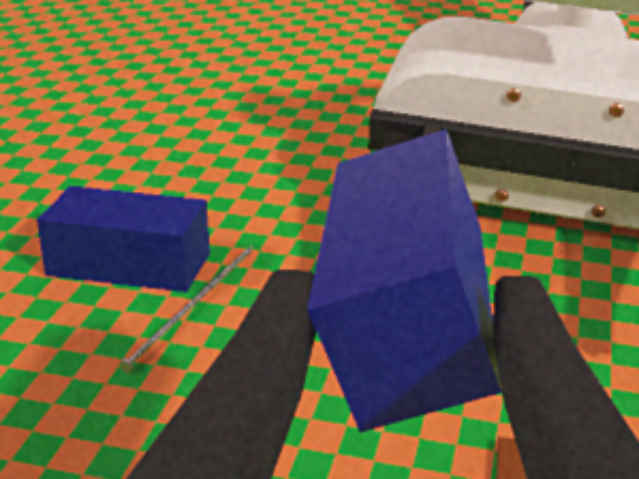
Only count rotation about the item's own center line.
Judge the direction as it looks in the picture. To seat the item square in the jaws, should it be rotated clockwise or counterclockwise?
clockwise

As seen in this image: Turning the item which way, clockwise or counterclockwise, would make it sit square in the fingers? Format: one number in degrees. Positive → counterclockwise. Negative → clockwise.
-20

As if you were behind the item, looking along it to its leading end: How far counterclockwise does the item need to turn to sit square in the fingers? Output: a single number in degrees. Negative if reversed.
-20
